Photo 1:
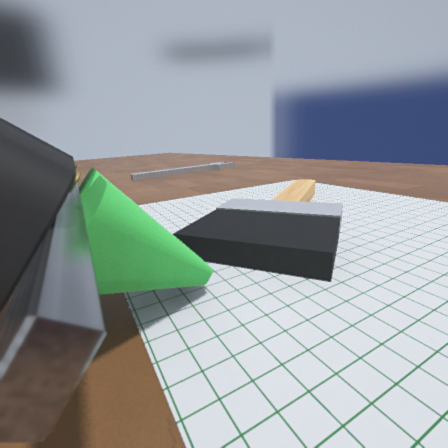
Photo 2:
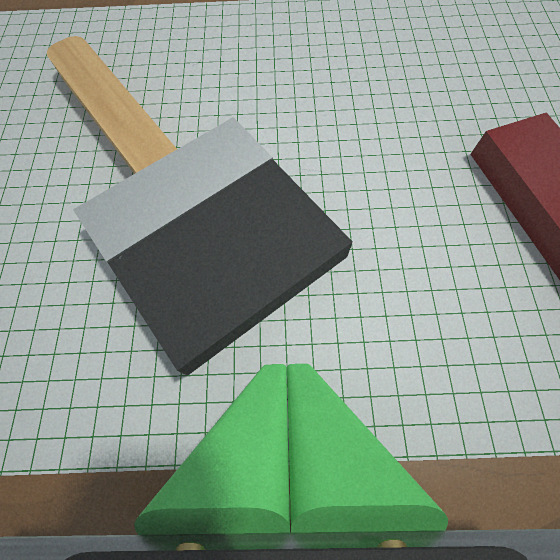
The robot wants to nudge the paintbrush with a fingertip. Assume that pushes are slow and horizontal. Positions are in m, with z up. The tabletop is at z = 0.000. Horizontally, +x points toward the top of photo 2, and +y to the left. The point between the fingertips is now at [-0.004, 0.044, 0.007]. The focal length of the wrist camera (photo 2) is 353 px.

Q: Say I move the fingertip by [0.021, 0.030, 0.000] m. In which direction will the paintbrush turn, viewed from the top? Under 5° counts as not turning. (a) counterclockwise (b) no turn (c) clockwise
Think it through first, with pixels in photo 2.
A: The push goes from [286, 370] to [195, 305].
In photo 2, it goes mostly left.
The center of mass is at [177, 190].
The push's line passes below the center of mass.
Pushing left, below the center of mass, turns it clockwise.
Answer: c

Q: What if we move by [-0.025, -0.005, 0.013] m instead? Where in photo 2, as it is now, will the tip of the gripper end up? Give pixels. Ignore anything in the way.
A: [309, 467]

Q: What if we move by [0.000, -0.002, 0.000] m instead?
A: [291, 370]

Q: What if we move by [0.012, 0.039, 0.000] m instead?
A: [167, 331]

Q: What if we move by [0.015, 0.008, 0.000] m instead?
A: [261, 324]
